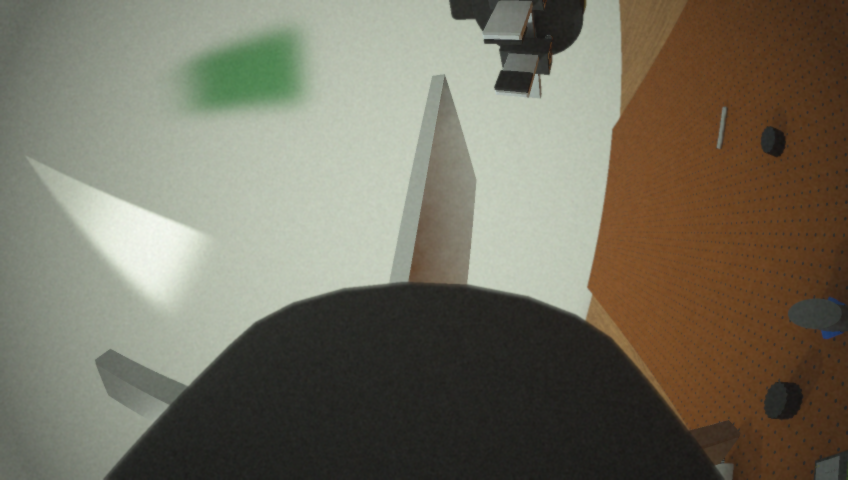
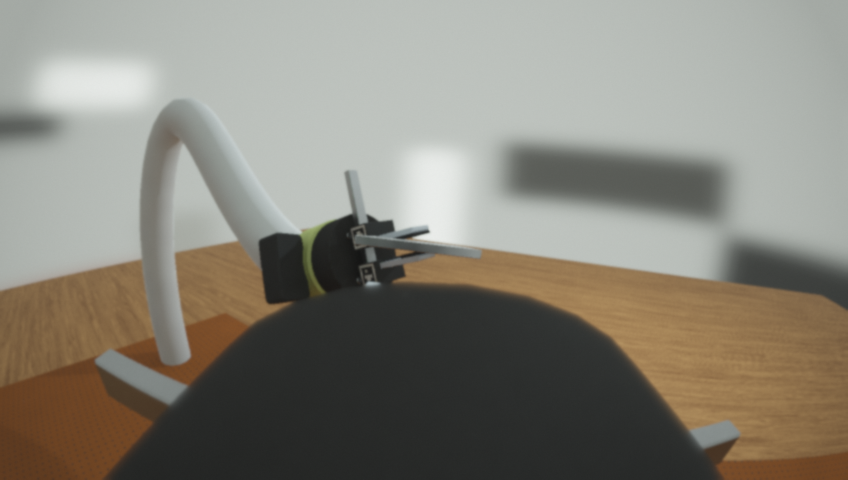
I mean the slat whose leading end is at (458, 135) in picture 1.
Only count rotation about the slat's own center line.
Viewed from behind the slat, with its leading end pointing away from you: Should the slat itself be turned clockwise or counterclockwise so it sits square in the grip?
Clockwise
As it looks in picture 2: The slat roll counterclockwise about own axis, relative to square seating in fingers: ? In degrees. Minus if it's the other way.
-20
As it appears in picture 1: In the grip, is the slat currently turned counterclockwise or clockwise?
Counterclockwise
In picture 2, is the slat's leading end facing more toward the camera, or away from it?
Toward
